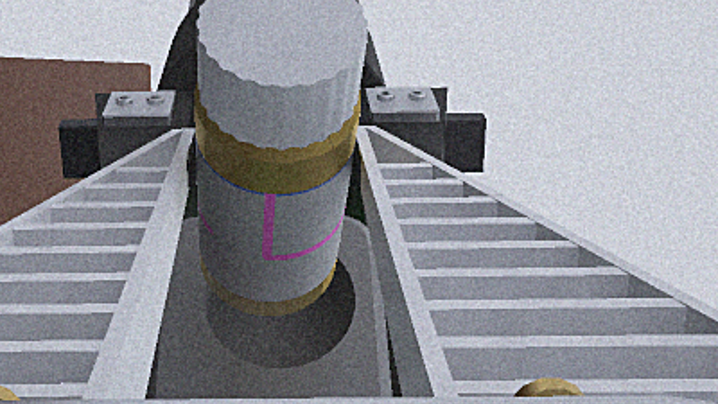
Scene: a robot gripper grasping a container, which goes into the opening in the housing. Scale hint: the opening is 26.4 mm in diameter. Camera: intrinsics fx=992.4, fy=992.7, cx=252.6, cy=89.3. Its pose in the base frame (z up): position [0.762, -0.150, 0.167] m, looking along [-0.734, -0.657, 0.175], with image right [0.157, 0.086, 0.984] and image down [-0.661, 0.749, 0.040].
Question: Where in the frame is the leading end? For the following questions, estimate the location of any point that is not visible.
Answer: (267,261)
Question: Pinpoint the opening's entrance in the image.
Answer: (279,297)
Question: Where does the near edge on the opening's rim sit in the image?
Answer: (282,368)
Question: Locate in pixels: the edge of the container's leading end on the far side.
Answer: (266,214)
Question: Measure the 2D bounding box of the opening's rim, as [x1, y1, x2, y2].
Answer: [204, 234, 355, 367]
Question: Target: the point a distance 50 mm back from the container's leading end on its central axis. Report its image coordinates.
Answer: (280,57)
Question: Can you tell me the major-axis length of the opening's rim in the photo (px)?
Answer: 150 px
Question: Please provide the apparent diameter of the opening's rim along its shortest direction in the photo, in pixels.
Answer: 134 px
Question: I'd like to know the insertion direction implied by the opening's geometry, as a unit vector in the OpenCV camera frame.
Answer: [0.03, 0.66, 0.75]
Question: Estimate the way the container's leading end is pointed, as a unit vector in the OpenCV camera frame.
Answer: [-0.02, 0.66, 0.75]
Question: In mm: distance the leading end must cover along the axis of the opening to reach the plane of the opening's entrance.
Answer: 10.1 mm
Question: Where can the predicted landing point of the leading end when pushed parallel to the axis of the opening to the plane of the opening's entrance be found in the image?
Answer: (268,291)
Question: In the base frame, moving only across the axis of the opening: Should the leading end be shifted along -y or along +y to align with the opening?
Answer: +y
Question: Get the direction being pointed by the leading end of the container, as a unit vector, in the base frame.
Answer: [-0.99, 0.00, 0.14]
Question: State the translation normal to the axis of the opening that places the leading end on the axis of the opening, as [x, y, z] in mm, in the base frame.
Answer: [0.3, 1.4, 1.8]
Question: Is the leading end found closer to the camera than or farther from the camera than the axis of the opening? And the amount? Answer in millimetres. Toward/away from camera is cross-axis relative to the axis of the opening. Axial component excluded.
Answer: Farther, 1.3 mm
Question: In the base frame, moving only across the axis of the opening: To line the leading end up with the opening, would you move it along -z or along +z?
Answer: +z
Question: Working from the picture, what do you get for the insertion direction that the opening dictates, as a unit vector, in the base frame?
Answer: [-0.98, 0.00, 0.19]
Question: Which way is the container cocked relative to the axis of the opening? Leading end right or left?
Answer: Left
